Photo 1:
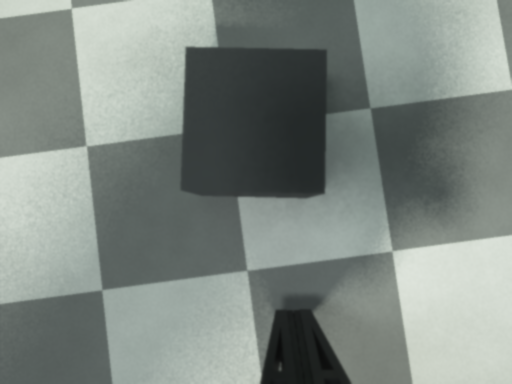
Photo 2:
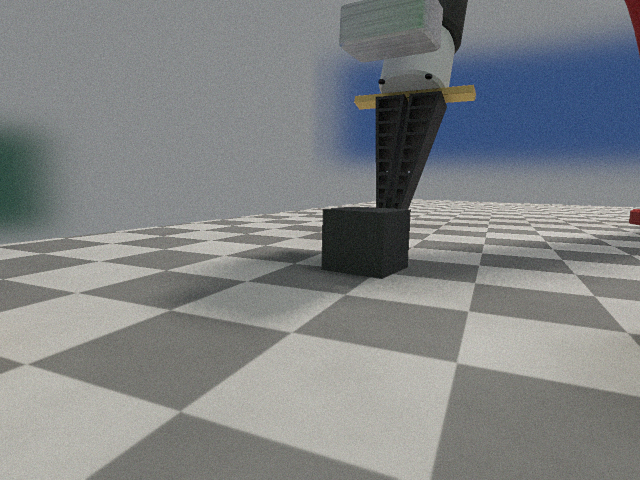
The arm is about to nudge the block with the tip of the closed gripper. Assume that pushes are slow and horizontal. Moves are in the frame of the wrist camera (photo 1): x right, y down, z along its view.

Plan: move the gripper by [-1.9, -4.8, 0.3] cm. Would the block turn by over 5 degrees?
Yes.

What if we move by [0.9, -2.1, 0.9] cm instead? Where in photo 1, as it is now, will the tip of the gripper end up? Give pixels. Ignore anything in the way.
[317, 253]

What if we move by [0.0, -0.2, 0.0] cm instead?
[292, 320]

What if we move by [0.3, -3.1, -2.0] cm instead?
[314, 230]
